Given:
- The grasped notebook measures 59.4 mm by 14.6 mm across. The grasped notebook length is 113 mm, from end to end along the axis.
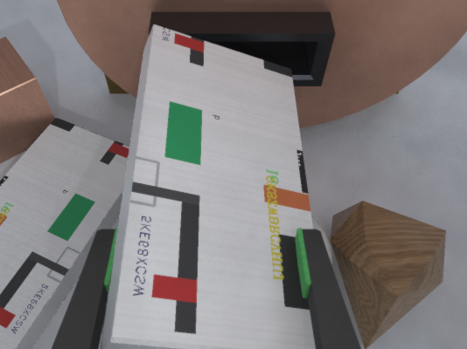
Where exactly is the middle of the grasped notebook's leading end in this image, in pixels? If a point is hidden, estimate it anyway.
(219, 58)

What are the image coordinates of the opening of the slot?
(240, 61)

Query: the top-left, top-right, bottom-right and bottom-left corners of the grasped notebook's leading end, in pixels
(154, 24), (288, 68), (274, 87), (145, 48)

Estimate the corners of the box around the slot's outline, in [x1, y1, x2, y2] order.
[163, 44, 318, 77]

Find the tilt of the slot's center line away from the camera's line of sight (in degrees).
43

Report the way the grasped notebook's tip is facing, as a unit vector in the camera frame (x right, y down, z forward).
[0.00, -0.80, 0.59]

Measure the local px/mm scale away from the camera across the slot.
1.7

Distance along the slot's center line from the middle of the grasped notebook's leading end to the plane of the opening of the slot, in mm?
6.0 mm

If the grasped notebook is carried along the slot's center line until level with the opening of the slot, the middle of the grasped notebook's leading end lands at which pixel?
(219, 48)

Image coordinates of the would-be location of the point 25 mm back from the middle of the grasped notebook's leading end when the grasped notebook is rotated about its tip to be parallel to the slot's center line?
(219, 104)

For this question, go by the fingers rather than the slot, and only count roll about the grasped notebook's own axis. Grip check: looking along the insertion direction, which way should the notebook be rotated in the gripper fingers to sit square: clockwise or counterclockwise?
Counterclockwise

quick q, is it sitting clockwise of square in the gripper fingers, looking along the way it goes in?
yes

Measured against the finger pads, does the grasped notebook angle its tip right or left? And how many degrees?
0°

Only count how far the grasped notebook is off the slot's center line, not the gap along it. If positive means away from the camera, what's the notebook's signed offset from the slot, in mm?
-7.7 mm

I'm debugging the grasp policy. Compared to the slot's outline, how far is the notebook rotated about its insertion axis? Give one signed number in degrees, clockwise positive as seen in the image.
23°

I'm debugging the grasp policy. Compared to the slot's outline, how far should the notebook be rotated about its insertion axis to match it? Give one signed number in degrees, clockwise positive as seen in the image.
-23°
